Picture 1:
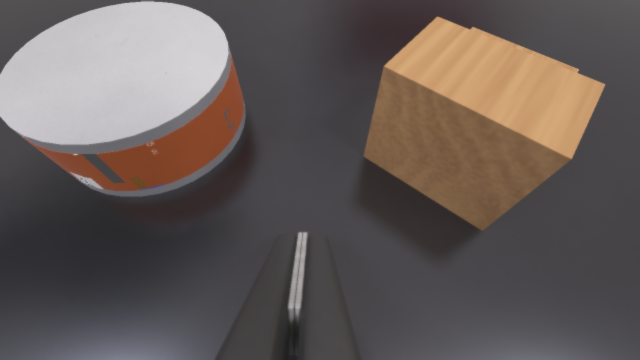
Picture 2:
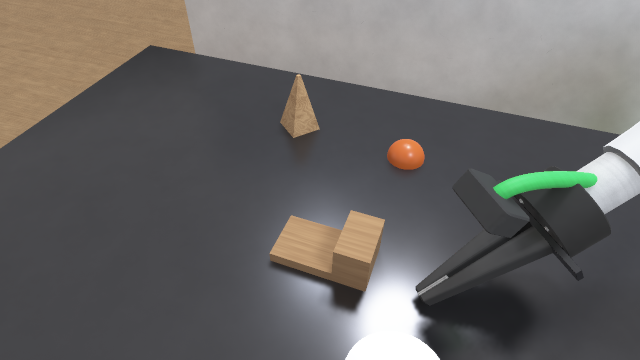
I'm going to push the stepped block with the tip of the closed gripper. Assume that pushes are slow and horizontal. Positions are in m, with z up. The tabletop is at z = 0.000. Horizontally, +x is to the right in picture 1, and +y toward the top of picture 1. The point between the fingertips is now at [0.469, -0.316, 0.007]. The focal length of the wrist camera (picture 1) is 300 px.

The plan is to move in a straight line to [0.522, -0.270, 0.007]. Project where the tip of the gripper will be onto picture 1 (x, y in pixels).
[427, 149]

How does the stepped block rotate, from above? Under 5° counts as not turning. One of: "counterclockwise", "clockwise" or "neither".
neither

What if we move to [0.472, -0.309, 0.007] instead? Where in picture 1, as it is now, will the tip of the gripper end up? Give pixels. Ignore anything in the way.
[311, 233]

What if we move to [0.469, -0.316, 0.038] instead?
[298, 215]

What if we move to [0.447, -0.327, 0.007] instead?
[237, 282]
